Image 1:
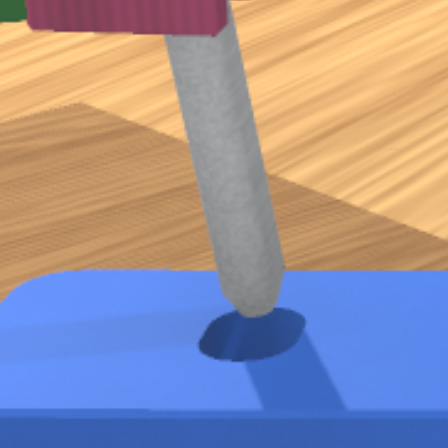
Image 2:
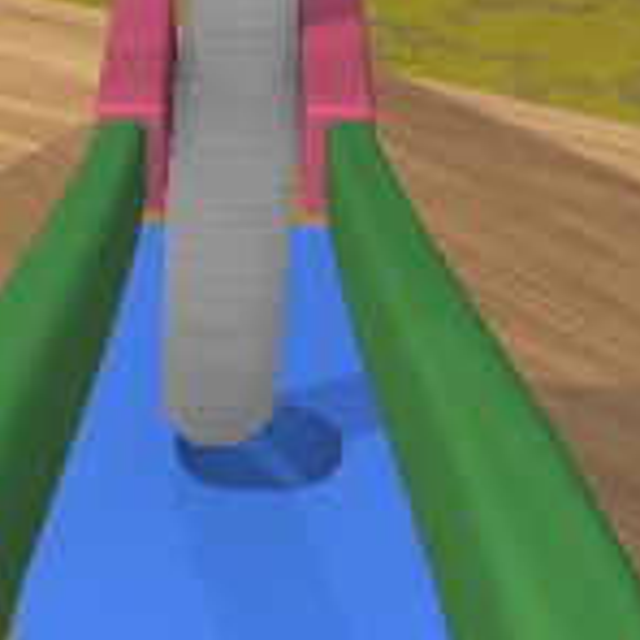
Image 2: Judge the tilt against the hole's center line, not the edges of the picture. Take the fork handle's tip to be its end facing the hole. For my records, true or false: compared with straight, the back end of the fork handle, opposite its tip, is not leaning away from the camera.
True
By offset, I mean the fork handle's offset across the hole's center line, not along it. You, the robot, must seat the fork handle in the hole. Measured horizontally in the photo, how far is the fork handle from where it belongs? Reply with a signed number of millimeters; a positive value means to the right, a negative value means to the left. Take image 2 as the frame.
-4.8 mm
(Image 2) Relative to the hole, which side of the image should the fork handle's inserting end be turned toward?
Right
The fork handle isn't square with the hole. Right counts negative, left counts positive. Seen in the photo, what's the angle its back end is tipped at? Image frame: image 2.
-2.6°
